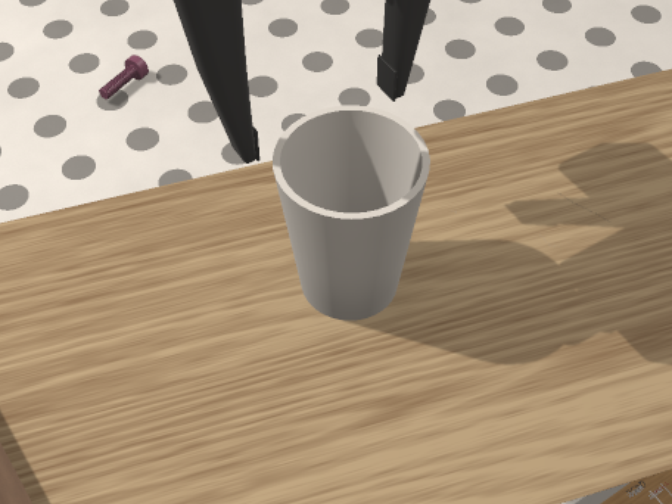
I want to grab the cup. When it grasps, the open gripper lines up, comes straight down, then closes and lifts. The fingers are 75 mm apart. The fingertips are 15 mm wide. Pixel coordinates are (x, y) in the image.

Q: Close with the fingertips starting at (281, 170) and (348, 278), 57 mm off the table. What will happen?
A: It's held firmly, and lifts cleanly.
